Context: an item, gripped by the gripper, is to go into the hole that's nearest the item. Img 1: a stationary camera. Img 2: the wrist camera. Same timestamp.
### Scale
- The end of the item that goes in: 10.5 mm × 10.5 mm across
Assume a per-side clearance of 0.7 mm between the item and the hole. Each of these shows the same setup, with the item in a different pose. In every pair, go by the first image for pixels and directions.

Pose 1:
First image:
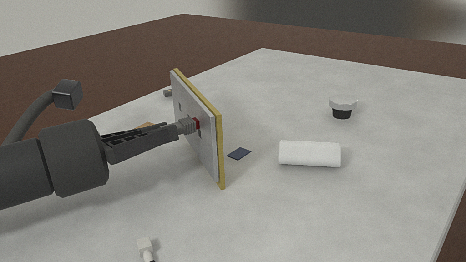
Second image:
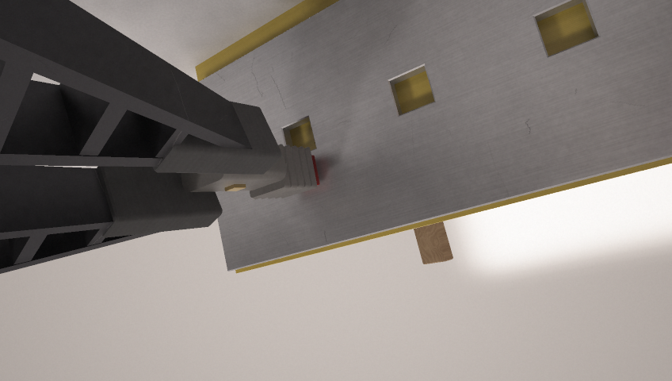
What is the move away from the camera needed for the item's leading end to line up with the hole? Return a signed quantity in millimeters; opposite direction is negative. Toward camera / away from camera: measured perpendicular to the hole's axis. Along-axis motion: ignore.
5.7

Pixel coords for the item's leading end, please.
(197, 122)

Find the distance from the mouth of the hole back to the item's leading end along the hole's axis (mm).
0.9

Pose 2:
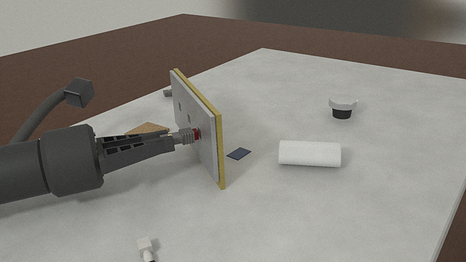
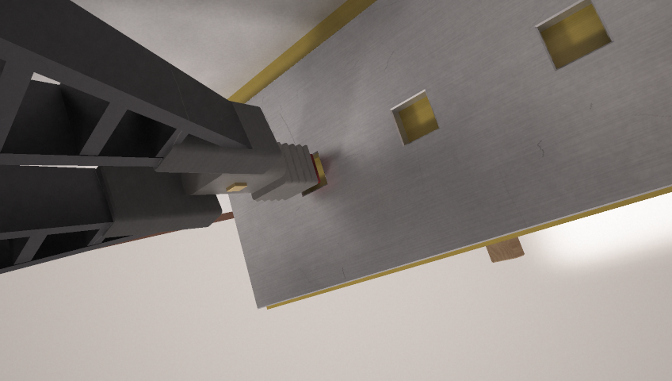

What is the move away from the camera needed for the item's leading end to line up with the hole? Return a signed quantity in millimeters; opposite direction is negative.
-0.4

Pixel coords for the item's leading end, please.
(197, 133)

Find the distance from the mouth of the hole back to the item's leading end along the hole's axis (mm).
2.2

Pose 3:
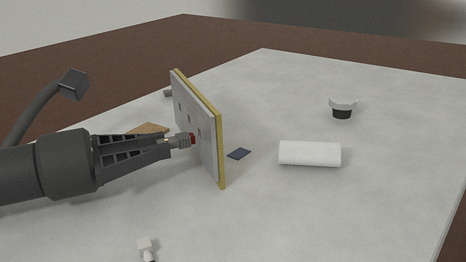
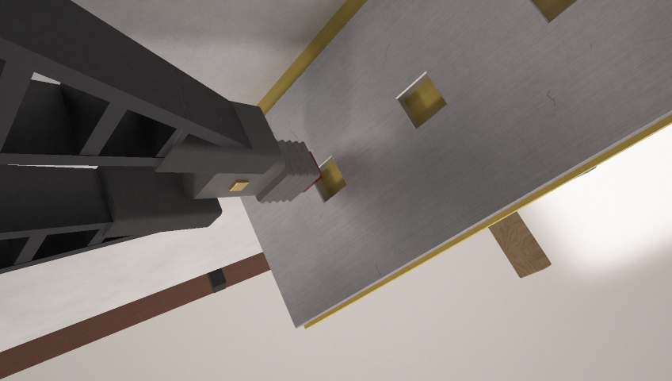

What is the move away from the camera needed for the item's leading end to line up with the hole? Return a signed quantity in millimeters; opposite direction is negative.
-1.0

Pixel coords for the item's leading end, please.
(194, 137)

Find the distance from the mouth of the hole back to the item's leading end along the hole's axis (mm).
7.2

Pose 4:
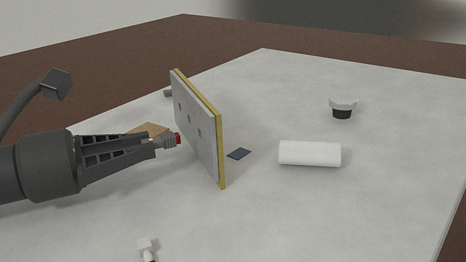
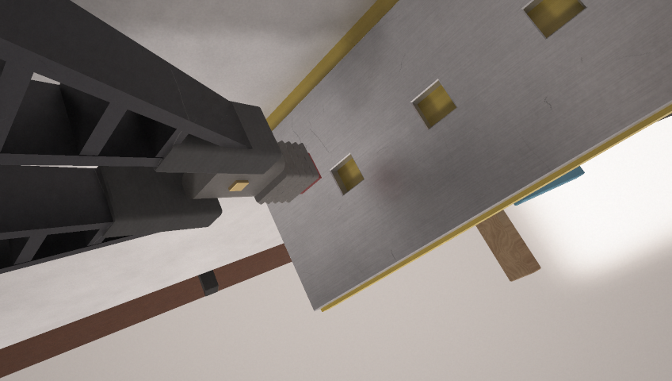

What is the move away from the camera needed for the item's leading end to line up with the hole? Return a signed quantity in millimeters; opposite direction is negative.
0.0

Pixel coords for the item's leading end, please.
(179, 137)

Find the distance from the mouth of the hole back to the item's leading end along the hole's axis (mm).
24.3

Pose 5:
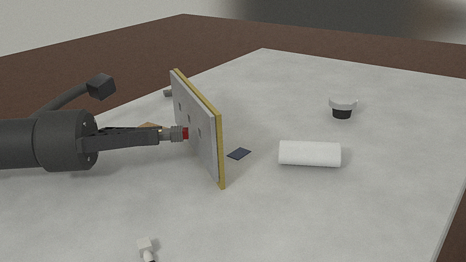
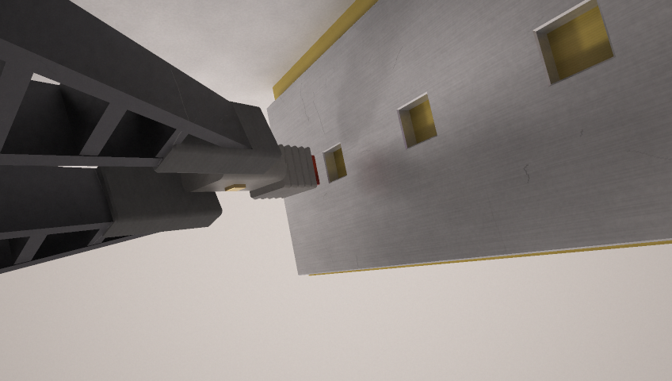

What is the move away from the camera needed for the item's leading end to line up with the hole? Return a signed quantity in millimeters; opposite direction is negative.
0.9

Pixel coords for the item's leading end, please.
(188, 133)

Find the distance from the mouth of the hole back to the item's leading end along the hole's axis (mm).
13.0

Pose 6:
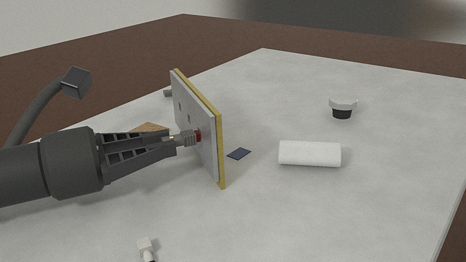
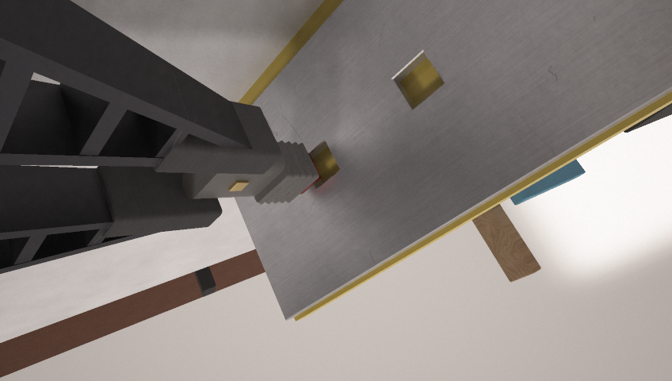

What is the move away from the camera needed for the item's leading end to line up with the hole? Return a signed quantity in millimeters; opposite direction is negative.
5.0

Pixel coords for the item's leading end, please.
(199, 135)

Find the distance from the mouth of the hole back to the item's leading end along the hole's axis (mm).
1.9
